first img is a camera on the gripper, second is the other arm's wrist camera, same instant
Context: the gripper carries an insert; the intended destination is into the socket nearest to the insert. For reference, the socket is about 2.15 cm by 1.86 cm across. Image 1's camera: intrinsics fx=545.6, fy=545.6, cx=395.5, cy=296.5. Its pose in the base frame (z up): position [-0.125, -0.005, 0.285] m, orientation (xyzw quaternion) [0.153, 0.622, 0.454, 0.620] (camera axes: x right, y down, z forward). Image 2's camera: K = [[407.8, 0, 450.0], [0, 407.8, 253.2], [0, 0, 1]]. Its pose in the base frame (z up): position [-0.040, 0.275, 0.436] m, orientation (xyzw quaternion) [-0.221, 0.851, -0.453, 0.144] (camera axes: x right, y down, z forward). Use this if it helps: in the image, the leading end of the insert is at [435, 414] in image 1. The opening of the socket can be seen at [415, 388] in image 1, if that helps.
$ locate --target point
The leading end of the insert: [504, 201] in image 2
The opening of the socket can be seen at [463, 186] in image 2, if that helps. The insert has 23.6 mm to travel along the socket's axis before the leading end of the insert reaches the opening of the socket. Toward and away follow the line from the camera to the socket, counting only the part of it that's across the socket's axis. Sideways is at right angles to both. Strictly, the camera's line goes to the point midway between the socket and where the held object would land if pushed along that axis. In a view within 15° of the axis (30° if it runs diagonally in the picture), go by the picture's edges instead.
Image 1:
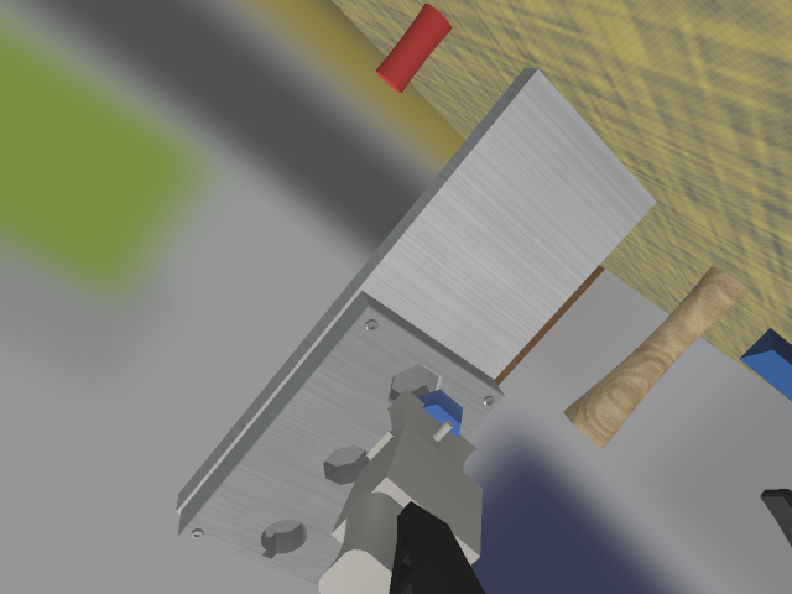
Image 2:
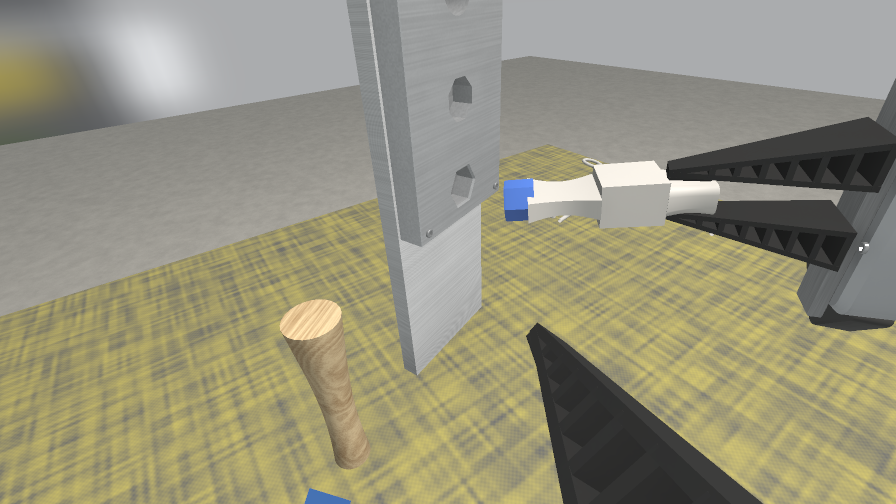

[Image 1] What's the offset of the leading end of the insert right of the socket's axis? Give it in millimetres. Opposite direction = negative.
2.5

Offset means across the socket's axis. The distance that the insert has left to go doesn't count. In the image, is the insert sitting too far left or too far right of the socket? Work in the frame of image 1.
Right
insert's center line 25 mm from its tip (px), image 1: [427, 447]
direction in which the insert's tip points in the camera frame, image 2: [-0.98, 0.03, 0.19]
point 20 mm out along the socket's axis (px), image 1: [430, 419]
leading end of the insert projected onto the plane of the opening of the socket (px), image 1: [417, 378]

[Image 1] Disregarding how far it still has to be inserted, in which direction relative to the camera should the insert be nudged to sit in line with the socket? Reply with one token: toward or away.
away
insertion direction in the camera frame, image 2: [-0.82, -0.28, 0.50]
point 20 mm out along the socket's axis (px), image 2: [496, 194]
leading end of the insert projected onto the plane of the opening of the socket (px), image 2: [466, 191]
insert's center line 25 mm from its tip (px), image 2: [555, 198]

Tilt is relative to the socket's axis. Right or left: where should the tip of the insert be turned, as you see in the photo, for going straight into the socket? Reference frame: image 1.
left

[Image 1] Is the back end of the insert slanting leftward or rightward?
It slants leftward.

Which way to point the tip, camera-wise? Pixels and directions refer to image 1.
Toward the camera.
